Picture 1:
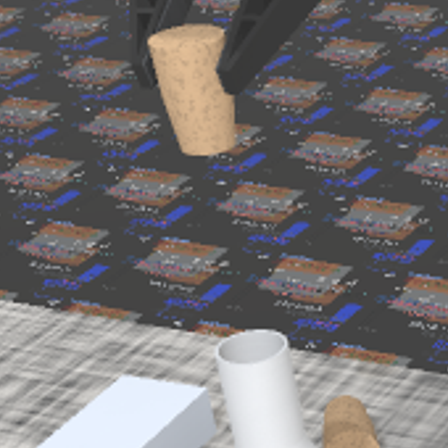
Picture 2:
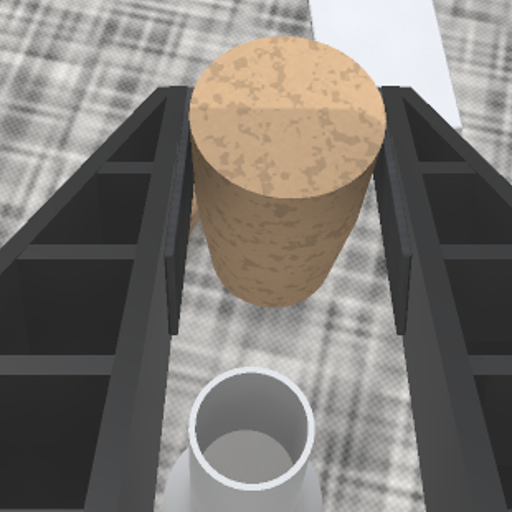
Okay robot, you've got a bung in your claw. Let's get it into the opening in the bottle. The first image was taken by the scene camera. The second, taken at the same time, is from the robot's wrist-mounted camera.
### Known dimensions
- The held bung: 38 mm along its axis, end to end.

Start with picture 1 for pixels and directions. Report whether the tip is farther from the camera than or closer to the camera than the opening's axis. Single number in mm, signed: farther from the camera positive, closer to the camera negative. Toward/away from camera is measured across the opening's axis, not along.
0
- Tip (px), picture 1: (208, 144)
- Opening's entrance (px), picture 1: (251, 347)
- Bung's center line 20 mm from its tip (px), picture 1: (197, 88)
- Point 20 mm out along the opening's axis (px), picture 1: (241, 298)
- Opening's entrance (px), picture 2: (251, 426)
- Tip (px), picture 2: (271, 252)
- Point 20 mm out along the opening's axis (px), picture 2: (255, 392)
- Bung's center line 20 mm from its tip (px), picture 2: (279, 185)
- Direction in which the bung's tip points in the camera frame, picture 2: [-0.05, 0.57, 0.82]
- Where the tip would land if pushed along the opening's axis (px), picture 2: (251, 425)
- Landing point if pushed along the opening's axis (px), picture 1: (251, 347)
